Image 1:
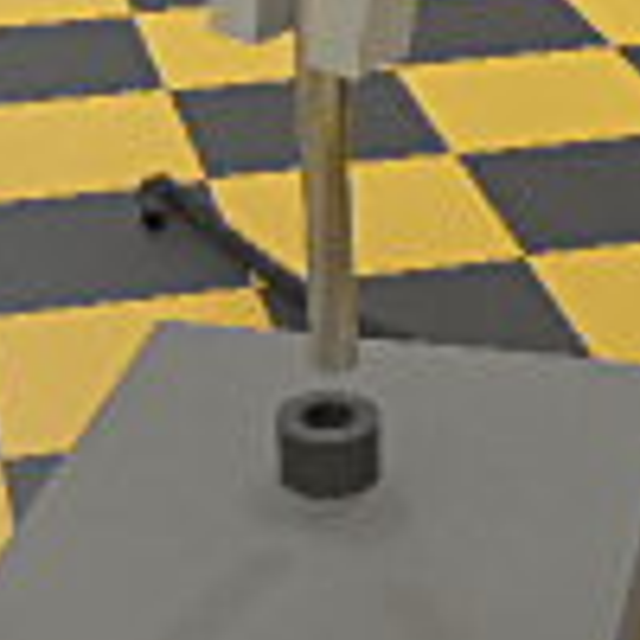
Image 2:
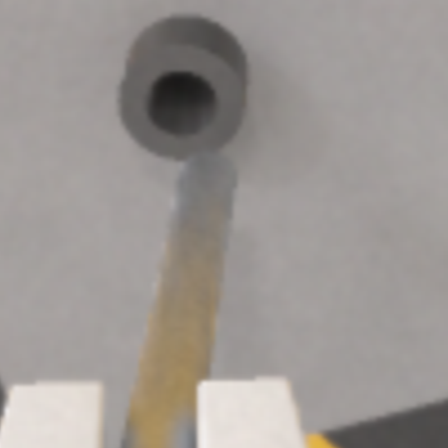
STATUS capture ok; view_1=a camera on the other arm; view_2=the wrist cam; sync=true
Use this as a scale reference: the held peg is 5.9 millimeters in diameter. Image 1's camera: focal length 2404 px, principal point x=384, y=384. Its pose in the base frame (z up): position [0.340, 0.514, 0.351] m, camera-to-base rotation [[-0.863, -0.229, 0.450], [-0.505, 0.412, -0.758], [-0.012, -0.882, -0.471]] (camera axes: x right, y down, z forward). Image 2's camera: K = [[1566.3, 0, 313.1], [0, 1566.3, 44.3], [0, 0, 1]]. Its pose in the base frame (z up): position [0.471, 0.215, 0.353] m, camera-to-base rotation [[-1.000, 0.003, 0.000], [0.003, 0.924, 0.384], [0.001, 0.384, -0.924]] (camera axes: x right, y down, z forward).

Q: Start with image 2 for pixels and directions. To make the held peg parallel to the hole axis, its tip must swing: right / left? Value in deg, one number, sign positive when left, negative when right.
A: +1

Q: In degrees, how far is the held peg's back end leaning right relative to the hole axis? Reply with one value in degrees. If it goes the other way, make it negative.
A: -1

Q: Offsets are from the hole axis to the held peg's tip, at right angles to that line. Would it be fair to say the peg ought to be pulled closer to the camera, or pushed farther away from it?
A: pulled

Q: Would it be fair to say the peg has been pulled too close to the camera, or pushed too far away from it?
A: pushed
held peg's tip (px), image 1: x=334, y=362
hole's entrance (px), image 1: x=328, y=415
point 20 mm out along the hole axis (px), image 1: x=324, y=275
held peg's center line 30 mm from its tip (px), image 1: x=323, y=139
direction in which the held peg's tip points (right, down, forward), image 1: [0.03, 0.88, 0.47]
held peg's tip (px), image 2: x=208, y=176
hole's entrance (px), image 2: x=181, y=103
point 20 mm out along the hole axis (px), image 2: x=165, y=192
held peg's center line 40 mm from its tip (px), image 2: x=165, y=416
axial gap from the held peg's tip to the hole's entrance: 10.2 mm
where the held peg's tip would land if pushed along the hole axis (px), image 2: x=214, y=133
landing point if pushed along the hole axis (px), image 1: x=336, y=433
